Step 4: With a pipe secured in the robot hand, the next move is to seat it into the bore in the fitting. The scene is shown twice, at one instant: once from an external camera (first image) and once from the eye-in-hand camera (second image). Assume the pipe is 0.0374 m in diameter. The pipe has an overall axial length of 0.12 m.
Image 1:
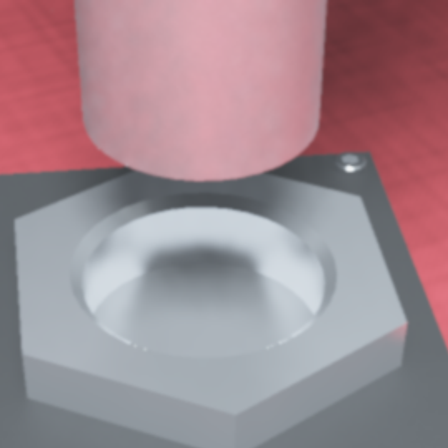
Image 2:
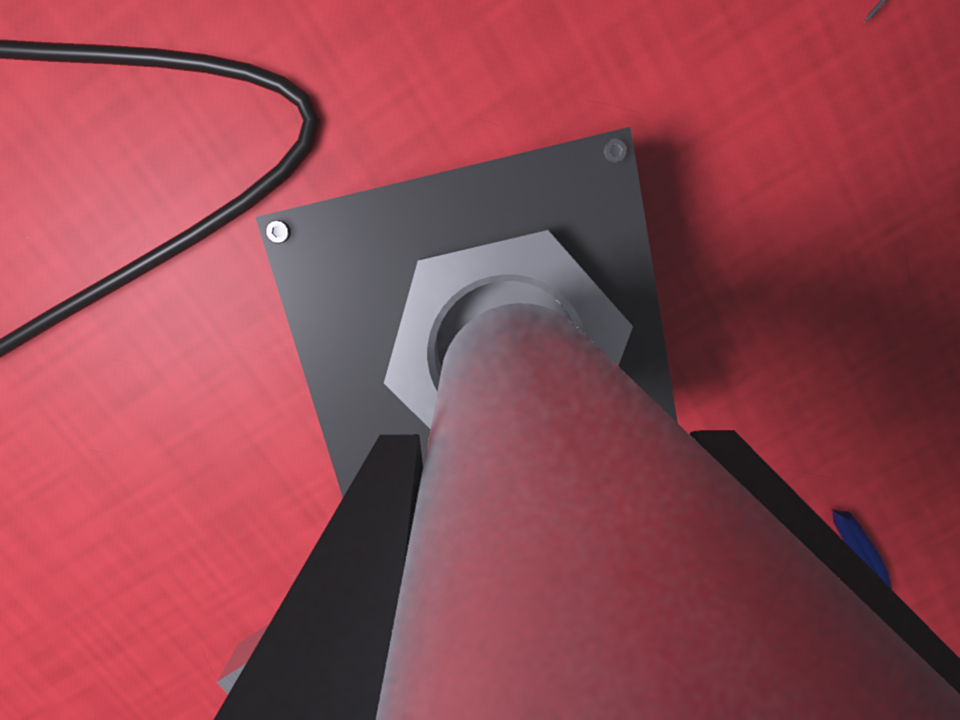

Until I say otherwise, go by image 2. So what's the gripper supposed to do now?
It's lined up and straight, so push it straight in.
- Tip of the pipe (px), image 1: x=201, y=113
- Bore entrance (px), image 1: x=204, y=269
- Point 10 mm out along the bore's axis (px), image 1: x=204, y=222
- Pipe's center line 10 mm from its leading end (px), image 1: x=201, y=57
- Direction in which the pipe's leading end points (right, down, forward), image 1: [-0.04, 0.73, 0.68]
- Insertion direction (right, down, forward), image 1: [-0.04, 0.73, 0.69]
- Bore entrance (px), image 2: x=507, y=355
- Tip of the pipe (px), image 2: x=519, y=381
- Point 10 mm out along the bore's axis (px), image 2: x=509, y=363
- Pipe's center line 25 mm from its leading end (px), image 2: x=530, y=414
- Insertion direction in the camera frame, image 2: [-0.02, -0.23, 0.97]
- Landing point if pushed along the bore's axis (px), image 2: x=510, y=353
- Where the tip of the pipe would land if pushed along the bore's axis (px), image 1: x=201, y=265
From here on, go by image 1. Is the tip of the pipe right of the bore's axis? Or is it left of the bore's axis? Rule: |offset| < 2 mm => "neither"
neither
